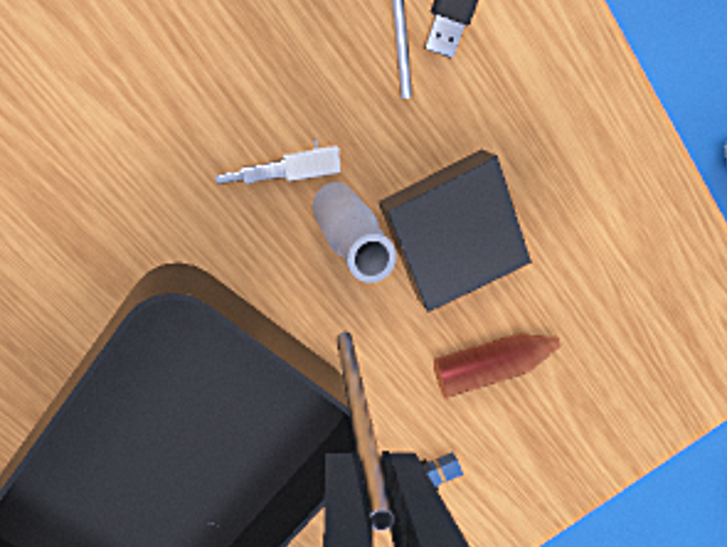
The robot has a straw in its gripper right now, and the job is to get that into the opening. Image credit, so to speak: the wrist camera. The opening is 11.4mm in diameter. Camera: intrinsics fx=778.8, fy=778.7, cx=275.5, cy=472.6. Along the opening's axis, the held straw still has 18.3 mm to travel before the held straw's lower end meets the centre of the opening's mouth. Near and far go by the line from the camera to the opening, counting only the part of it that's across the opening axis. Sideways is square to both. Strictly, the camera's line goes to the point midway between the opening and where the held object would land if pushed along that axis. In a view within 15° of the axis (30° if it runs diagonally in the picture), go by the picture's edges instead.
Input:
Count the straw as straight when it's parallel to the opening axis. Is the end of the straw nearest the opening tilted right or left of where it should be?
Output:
right

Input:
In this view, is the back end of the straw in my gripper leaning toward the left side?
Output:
Yes

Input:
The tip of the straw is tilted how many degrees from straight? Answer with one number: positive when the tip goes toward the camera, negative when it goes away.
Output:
-2.2°

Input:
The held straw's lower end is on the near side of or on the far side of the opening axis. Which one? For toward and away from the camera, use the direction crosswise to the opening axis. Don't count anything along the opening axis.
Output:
Far side

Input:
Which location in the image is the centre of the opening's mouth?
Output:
(372, 258)

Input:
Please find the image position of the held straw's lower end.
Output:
(344, 339)

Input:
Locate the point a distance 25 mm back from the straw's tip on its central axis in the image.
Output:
(350, 368)

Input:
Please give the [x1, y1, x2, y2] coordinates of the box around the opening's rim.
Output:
[354, 240, 389, 276]

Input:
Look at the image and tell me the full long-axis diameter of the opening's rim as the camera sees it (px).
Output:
36

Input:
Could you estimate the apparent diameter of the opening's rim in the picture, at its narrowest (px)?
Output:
33

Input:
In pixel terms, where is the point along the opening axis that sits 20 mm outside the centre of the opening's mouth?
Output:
(383, 274)

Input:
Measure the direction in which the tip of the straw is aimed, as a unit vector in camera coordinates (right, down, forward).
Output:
[0.01, -0.49, 0.87]

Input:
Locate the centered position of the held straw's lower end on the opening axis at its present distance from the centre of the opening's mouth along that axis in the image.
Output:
(382, 273)

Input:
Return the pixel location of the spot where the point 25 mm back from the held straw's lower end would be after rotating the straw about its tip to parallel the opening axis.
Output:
(356, 368)

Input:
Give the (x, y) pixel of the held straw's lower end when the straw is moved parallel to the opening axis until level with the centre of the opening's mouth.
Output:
(336, 321)
